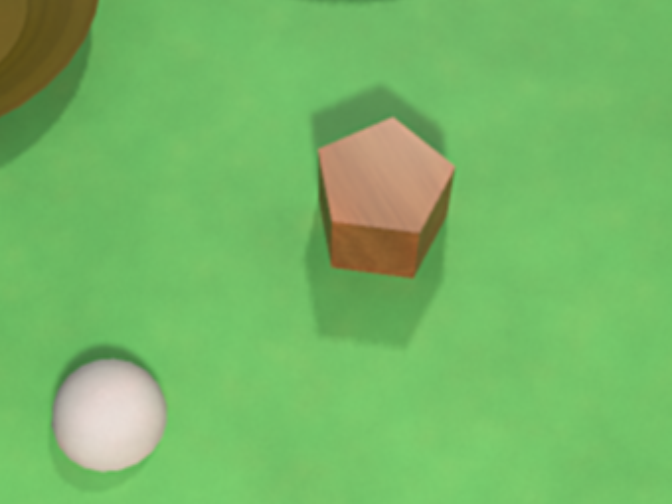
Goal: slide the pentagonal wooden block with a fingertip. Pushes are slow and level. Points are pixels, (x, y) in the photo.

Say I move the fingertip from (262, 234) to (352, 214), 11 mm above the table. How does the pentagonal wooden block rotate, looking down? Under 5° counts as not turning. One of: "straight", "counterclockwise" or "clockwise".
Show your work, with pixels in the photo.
In the photo, it goes mostly right.
The center of mass is at (381, 201). Projected to the push's height, it's at (380, 209).
The push's line passes through the center of mass.
Pushing right, through the center of mass, slides it with almost no turn.
Answer: straight
